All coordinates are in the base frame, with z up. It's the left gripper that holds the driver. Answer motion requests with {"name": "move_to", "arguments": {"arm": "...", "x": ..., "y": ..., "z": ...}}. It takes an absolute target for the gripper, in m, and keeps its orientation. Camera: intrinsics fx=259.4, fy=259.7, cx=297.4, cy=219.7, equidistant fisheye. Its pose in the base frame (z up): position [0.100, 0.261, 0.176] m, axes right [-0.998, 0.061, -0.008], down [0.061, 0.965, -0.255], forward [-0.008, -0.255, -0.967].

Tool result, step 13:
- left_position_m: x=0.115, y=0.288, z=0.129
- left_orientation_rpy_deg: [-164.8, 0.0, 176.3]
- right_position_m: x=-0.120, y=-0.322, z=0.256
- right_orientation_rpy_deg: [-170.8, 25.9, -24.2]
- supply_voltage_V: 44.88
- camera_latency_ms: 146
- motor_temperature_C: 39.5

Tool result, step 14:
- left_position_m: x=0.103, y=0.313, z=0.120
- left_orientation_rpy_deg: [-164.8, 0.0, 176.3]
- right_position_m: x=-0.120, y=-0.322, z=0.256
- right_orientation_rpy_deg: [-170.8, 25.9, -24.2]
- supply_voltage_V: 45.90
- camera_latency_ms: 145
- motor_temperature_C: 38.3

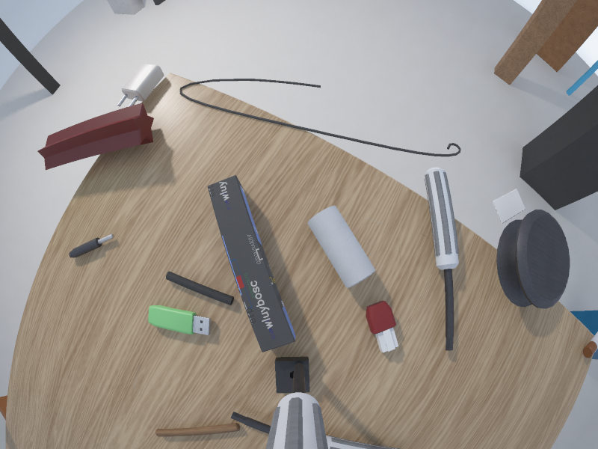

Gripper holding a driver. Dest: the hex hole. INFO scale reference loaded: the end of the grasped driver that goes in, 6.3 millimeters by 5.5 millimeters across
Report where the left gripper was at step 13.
x=0.115, y=0.288, z=0.129
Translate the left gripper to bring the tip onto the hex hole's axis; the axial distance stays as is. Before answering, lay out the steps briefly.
Now at x=0.103, y=0.313, z=0.120
Move by x=0.003, y=0.007, z=0.000
x: 0.103 + 0.003 = 0.106
y: 0.313 + 0.007 = 0.320
z: 0.120 + 0.000 = 0.120
=> {"name": "move_to", "arguments": {"arm": "left", "x": 0.106, "y": 0.320, "z": 0.120}}
